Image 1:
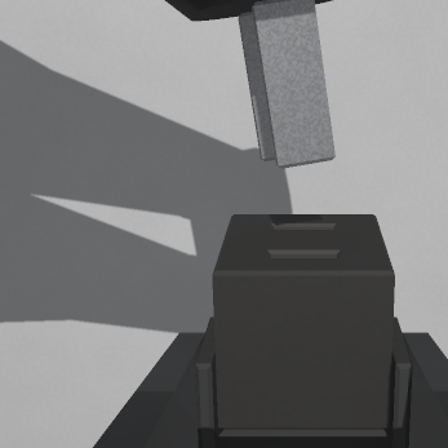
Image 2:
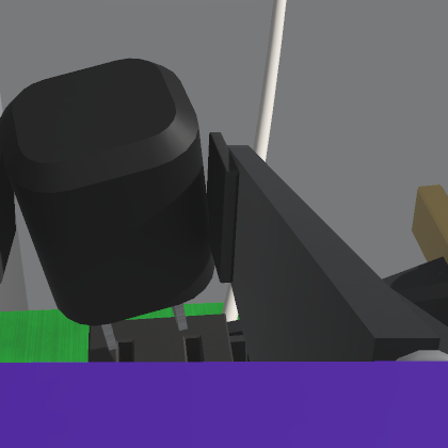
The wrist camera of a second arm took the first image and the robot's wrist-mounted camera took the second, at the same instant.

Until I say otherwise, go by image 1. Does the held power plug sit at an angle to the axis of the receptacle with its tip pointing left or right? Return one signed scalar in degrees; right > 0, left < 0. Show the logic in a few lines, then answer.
Tip at (296, 160)
10 mm back along its center line: (282, 69)
If it were straight, that would be at (295, 68)
The difference has a component of 13.3 px left
At about 9.02 px/mm, that's 13.3 / 9.02 = 1.5 mm
Its back end leans asin(1.5 / 10) = 9° that way, so its tip points right
So: 9
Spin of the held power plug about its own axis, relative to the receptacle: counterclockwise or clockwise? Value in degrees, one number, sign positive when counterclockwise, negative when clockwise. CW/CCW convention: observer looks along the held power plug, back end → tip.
11
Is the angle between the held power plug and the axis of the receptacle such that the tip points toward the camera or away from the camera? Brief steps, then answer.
If it were straight, the held power plug would be seen about 80° from end-on
It's seen about 85° from end-on
Its back end leans 85 - 80 = 5° away from the camera, so its tip points toward the camera
So: Toward
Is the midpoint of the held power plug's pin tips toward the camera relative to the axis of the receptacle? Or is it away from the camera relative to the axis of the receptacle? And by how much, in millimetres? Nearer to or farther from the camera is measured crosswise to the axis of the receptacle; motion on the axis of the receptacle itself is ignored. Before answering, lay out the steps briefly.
Image 1: tip at (296, 160), receptacle at (303, 239)
Image 2: tip at (144, 326), receptacle at (159, 354)
Let g be the gap along the axis, d the offset away from image 1's camera, and s the offset to the right in image 1
s ≈ -0.8 mm
In image 1 it looks 8.9 mm out along the axis: 0.97 g + 0.25 d = 8.9
In image 2 it looks -2.2 mm across the axis (right is positive): -1.0 d + 0.01 s = -2.2
Solving: g = 8.6 mm, d = 2.2 mm
So: Away, 2.2 mm
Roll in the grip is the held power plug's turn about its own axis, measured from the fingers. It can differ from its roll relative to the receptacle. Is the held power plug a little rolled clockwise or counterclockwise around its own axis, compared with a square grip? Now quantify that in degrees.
Counterclockwise, 12°
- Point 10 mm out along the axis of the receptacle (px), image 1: (303, 151)
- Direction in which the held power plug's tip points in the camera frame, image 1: [0.15, 0.94, 0.31]
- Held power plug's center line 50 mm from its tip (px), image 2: (92, 112)
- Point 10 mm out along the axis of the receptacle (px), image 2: (156, 316)
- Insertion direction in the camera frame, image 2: [0.09, 0.81, 0.58]
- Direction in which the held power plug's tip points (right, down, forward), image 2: [0.17, 0.71, 0.69]
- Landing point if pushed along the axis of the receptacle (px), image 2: (147, 358)
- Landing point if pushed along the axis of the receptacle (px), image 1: (296, 234)
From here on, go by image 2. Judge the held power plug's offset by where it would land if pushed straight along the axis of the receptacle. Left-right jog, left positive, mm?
-2.3 mm
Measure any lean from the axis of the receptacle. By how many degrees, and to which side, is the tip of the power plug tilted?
5° to the right
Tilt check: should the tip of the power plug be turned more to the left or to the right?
left
